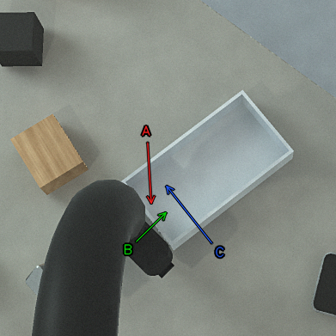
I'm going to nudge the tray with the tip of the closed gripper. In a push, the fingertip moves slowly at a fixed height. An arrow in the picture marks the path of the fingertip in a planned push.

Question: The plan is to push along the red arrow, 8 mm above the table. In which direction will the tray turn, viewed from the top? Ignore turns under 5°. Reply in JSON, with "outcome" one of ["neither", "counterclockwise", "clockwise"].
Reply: {"outcome": "counterclockwise"}

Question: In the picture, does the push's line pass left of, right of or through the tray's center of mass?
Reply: Left of it

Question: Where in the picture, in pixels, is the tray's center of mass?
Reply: [208, 171]

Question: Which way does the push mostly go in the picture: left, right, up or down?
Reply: down
